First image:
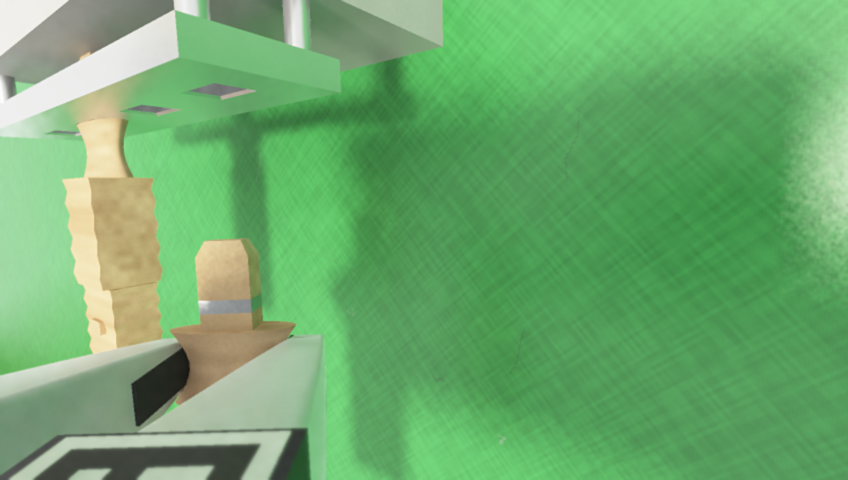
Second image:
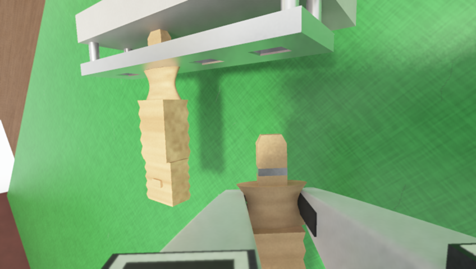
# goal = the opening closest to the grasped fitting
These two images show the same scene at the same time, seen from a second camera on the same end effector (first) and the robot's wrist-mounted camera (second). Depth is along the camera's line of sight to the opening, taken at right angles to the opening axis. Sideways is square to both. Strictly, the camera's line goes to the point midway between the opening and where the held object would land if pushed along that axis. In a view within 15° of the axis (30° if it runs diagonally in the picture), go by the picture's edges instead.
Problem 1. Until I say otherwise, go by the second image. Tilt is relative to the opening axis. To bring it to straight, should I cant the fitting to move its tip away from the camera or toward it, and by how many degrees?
Tip toward the camera, 2°
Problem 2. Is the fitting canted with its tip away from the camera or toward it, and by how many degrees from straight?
Tip away from the camera, 2°
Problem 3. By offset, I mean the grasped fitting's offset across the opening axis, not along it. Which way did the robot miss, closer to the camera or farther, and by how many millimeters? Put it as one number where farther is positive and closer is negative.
-1 mm
